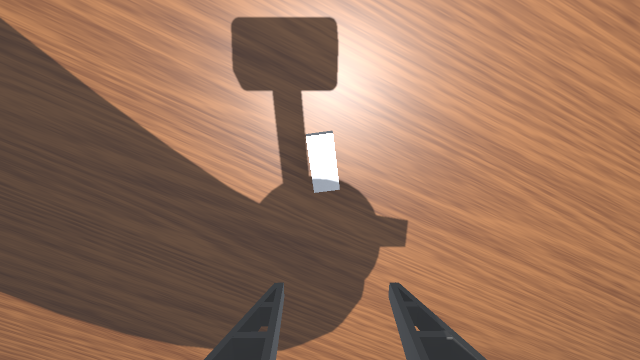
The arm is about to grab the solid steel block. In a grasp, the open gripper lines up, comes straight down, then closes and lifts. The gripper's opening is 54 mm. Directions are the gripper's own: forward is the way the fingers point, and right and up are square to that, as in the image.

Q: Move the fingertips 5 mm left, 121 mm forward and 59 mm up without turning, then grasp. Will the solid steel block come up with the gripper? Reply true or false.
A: true

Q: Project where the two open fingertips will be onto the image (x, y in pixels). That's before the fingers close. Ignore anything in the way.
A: (289, 133) and (355, 133)

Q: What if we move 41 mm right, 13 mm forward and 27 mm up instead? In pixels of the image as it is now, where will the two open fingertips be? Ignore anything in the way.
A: (362, 231) and (464, 231)
